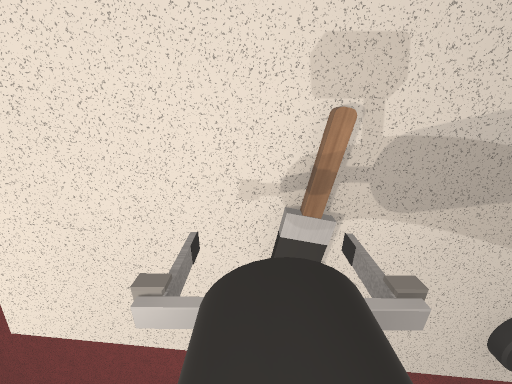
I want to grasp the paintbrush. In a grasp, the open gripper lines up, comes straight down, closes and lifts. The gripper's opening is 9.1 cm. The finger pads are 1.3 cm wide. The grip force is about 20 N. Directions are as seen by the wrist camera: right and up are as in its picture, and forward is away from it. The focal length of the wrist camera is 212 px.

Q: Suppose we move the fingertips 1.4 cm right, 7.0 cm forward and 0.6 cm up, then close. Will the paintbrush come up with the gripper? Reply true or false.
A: false
